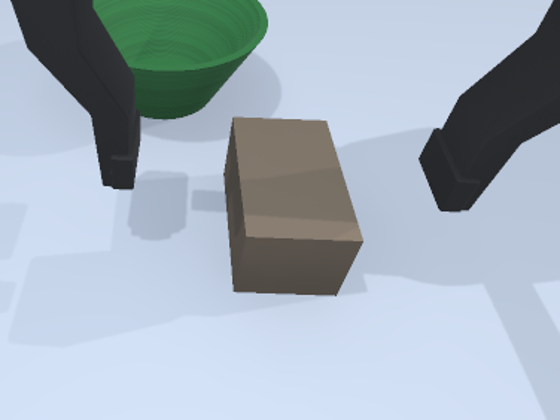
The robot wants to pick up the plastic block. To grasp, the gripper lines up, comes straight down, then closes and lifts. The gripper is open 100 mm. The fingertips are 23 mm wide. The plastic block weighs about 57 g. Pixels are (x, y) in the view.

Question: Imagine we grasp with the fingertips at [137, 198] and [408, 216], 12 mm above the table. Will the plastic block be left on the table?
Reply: No.
